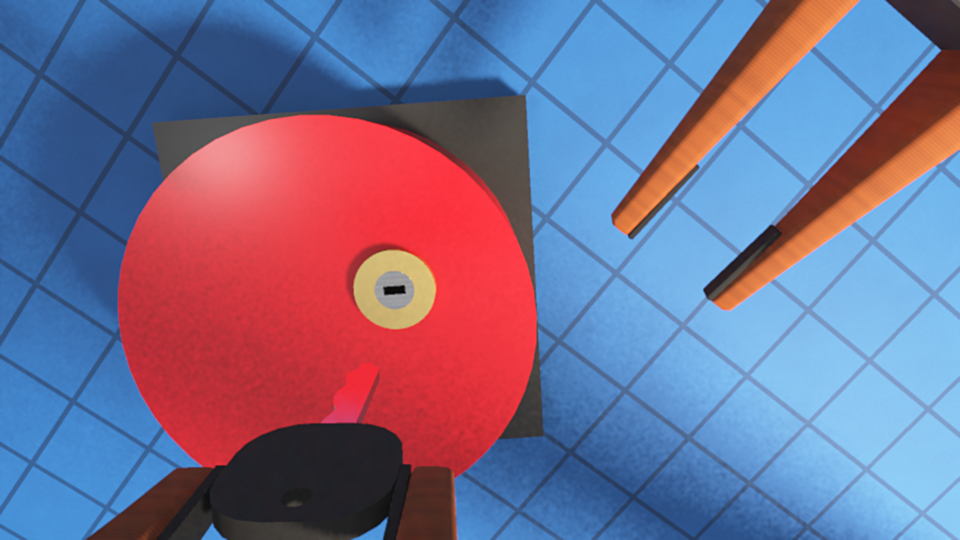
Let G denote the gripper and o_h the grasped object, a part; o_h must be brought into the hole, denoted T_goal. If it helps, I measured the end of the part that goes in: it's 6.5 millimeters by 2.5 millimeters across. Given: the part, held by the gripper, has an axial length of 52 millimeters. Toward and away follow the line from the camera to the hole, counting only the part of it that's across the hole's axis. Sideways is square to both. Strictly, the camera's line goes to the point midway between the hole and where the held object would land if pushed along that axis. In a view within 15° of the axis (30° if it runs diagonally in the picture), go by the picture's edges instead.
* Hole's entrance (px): [394, 290]
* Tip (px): [366, 368]
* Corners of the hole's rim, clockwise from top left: [382, 286], [405, 284], [406, 293], [383, 295]
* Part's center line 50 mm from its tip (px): [290, 524]
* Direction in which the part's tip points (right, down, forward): [-0.01, -0.22, 0.97]
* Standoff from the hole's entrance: 58.2 mm
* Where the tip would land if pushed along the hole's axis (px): [402, 295]
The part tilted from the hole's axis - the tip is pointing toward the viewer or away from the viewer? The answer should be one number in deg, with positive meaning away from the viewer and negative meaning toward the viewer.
0
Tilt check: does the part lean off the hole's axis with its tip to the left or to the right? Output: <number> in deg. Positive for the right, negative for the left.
0
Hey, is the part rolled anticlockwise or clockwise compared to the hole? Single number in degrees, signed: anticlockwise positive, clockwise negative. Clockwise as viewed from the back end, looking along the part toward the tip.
-4
